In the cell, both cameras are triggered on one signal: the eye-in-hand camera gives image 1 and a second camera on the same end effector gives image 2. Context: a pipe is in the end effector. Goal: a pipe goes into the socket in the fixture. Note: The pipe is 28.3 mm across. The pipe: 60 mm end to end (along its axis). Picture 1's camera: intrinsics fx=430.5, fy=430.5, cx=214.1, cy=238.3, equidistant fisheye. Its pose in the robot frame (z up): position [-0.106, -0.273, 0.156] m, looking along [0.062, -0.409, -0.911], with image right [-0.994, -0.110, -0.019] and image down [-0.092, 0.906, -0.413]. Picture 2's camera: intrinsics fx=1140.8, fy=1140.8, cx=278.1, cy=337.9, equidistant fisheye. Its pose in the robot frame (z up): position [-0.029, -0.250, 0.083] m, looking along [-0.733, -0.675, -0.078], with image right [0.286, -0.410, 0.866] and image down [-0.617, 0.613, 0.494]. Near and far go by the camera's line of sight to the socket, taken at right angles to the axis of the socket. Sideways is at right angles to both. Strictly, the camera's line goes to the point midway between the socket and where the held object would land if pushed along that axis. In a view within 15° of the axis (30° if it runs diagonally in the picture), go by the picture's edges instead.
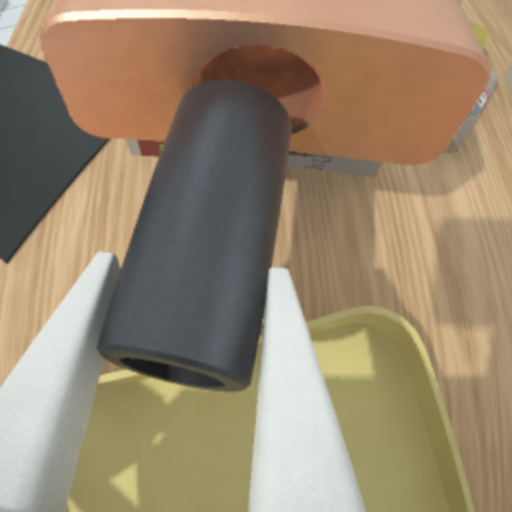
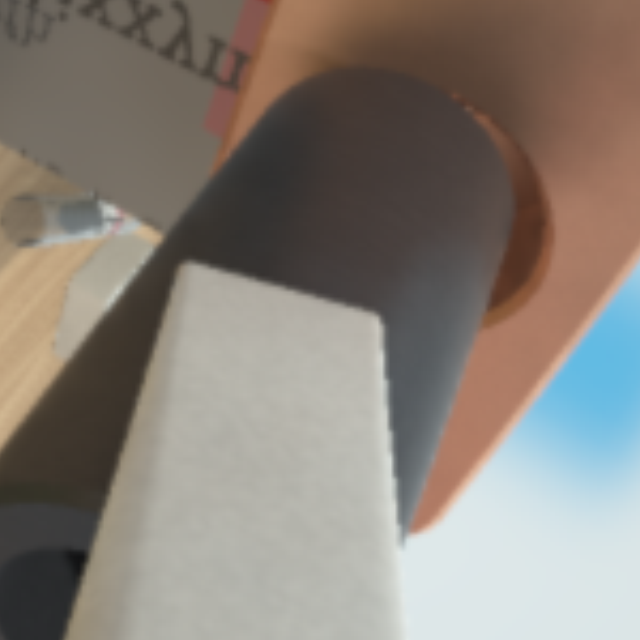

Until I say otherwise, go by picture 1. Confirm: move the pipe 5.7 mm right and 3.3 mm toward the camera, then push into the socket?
Not yet. Swing the pipe's tail end 5° right and 3° away from the camera, pivoting on its tip. Then make that move, and slide it straight in.
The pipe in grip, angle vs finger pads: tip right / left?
right
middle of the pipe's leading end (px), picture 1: [233, 123]
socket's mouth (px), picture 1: [259, 96]
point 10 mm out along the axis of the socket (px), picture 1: [257, 127]
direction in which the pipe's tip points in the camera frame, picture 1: [0.20, -0.87, 0.45]
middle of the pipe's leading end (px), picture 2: [376, 195]
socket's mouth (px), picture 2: [404, 214]
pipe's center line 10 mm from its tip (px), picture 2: [348, 246]
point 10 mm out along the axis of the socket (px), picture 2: [372, 266]
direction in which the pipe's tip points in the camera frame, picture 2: [0.33, -0.58, 0.75]
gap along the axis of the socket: 6.8 mm
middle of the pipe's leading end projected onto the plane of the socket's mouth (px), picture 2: [398, 162]
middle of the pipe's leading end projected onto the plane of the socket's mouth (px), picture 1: [235, 103]
